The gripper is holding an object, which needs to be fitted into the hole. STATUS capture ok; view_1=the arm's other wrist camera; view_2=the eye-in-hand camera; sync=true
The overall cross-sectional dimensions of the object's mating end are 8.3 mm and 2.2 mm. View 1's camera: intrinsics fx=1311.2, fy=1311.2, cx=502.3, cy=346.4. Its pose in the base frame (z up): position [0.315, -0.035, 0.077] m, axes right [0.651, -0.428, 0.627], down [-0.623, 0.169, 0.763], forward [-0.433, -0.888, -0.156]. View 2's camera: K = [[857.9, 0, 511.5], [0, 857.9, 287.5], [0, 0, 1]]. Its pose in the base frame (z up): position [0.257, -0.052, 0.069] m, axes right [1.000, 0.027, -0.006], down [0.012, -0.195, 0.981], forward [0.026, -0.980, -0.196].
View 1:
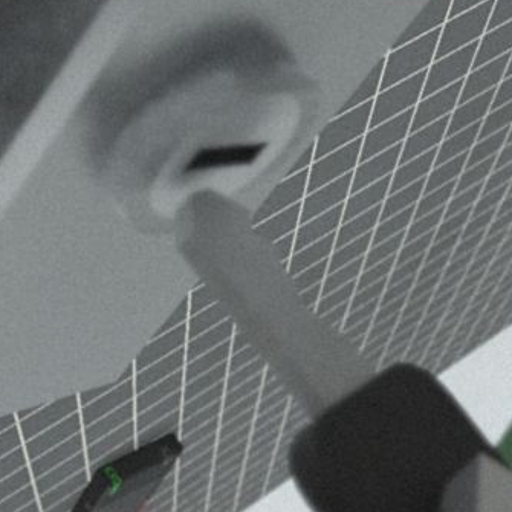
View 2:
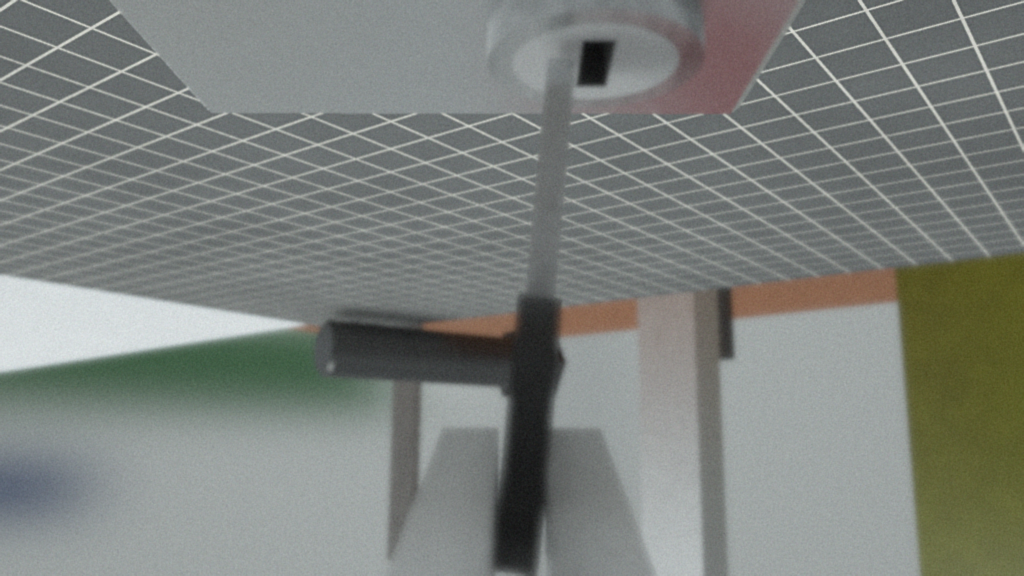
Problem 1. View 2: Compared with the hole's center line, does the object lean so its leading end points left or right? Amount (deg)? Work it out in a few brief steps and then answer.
Leading end at [561, 63]
30 mm back along its center line: [527, 427]
If it were straight, that would be at [562, 430]
The difference has a component of 37.6 px left
At about 12.79 px/mm, that's 37.6 / 12.79 = 2.9 mm
Its rear end leans asin(2.9 / 30) = 6° that way, so its leading end points right
=> 6° right
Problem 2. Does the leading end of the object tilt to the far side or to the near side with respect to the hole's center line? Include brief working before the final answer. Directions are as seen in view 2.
If it were straight, the object would be seen about 64° from end-on
It's seen about 71° from end-on
Its rear end leans 71 - 64 = 7° to the far side, so its leading end points to the near side
=> near side
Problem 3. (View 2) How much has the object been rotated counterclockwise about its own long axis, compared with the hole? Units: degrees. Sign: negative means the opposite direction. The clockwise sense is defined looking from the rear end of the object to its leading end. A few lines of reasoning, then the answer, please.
Across its leading end, its midline runs from [547, 62] to [574, 64]
Matched to the hole, that would run from [547, 62] to [574, 64]
So it's rolled about 0°
=> 0
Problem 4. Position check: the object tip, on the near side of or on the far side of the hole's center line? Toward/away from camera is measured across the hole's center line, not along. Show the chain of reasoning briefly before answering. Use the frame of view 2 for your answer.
View 2: leading end at [561, 63], hole at [595, 64]
View 1: leading end at [192, 198], hole at [226, 156]
Let g be the gap along the axis, d the offset away from view 2's camera, and s the offset to the right in view 2
s ≈ -2.9 mm
In view 2 it looks -0.2 mm out along the axis: 0.9 g + 0.44 d + 0.01 s = -0.2
In view 1 it looks -4.2 mm across the axis (right is positive): 0.59 d + 0.81 s = -4.2
Solving: g = 1.3 mm, d = -3.1 mm
=> near side
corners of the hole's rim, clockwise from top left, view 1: [198, 147], [270, 140], [251, 164], [179, 172]
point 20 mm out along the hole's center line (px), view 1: [380, 348]
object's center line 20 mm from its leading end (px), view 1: [349, 399]
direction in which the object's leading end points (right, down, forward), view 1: [-0.62, -0.79, 0.01]
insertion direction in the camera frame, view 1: [-0.63, -0.76, 0.16]
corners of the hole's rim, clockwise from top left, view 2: [582, 39], [616, 39], [606, 86], [575, 86]
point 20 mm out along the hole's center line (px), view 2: [598, 291]
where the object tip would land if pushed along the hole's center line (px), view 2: [560, 48]
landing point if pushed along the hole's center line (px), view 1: [181, 185]
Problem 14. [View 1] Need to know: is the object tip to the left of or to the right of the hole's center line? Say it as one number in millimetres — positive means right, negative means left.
-4.2
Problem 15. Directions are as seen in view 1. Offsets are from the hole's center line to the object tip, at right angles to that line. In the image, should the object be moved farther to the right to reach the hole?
Yes
